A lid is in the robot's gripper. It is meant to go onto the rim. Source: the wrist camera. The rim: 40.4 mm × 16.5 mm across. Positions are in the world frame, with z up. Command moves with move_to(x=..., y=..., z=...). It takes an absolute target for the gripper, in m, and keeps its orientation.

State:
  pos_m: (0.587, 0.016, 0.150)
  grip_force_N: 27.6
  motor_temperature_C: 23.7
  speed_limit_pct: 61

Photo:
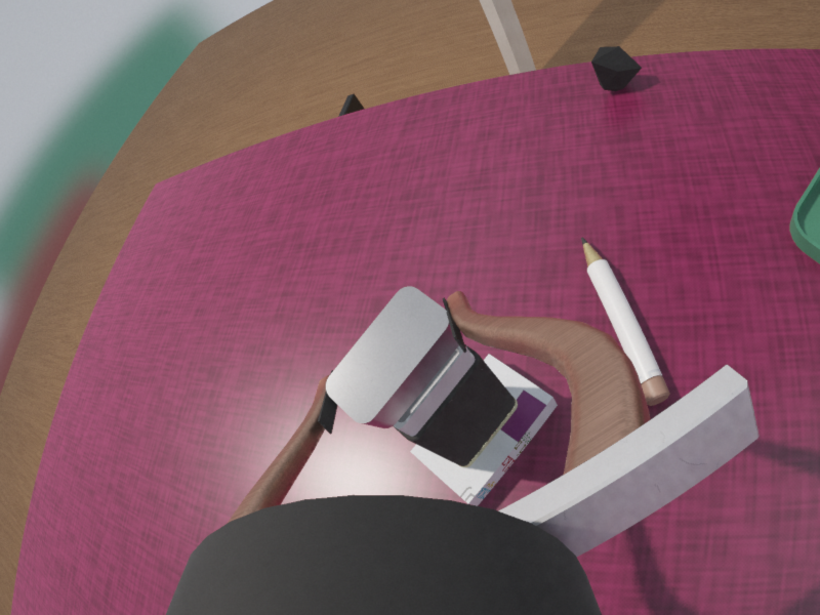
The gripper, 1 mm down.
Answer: move_to(x=0.587, y=0.016, z=0.149)
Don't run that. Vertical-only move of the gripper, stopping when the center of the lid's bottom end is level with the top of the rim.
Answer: move_to(x=0.587, y=0.016, z=0.138)
